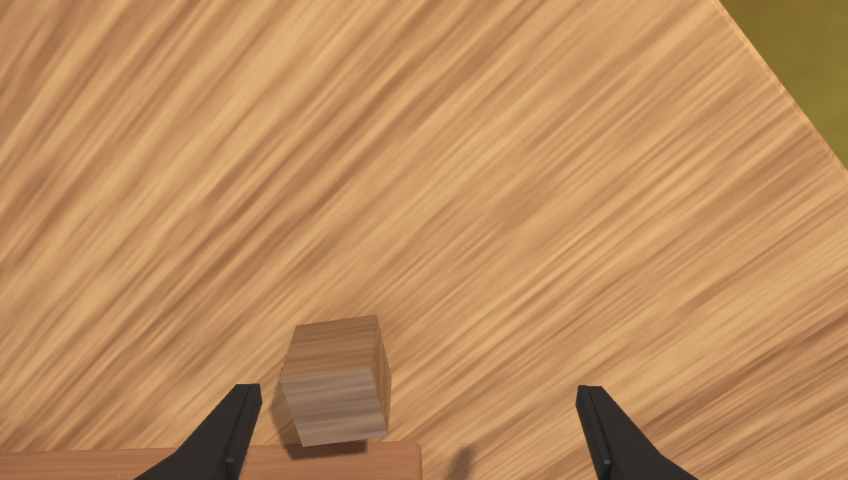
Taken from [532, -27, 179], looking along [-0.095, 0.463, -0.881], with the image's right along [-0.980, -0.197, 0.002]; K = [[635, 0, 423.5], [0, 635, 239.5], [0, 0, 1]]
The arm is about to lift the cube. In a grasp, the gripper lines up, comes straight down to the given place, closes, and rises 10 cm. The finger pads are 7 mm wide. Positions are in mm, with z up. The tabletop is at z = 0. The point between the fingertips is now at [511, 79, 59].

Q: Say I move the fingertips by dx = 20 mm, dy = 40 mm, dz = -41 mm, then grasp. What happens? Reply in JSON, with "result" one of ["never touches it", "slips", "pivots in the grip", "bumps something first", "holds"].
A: {"result": "holds"}

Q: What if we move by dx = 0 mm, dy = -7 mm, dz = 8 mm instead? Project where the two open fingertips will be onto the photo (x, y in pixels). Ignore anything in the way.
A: [256, 394] and [592, 396]
